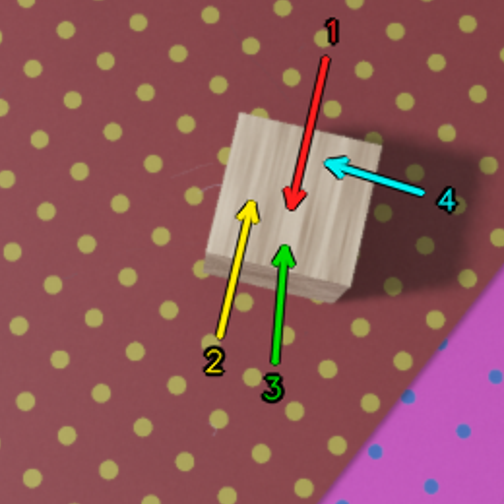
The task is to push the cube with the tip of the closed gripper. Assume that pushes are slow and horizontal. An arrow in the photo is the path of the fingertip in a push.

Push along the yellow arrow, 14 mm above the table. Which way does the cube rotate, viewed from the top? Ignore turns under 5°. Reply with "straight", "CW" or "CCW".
CW
